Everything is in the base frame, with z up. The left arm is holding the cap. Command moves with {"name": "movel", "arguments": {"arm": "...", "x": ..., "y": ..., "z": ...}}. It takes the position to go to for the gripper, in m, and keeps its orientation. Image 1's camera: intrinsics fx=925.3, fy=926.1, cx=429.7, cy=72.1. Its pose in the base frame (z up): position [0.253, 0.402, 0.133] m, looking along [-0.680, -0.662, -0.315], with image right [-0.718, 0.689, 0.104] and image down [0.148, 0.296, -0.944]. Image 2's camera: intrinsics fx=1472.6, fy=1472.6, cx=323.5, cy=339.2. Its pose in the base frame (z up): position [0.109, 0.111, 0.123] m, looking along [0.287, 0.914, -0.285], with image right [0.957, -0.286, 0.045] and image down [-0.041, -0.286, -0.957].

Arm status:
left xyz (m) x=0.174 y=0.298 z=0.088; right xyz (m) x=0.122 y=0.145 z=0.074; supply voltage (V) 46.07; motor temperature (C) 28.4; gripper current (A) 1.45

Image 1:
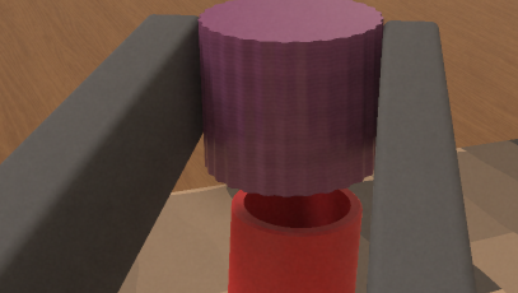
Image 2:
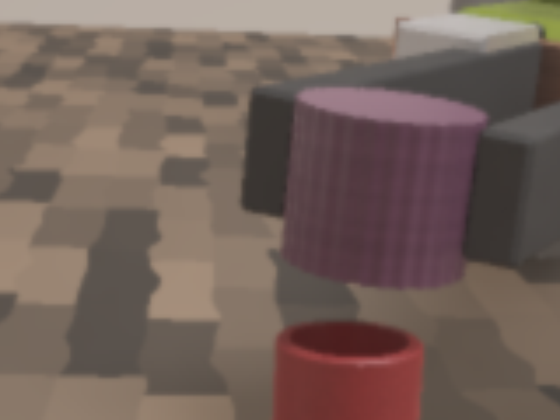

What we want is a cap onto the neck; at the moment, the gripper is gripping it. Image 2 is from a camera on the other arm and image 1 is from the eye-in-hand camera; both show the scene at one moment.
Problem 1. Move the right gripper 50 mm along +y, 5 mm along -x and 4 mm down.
{"name": "movel", "arguments": {"arm": "right", "x": 0.117, "y": 0.195, "z": 0.070}}

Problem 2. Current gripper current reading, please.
1.45 A
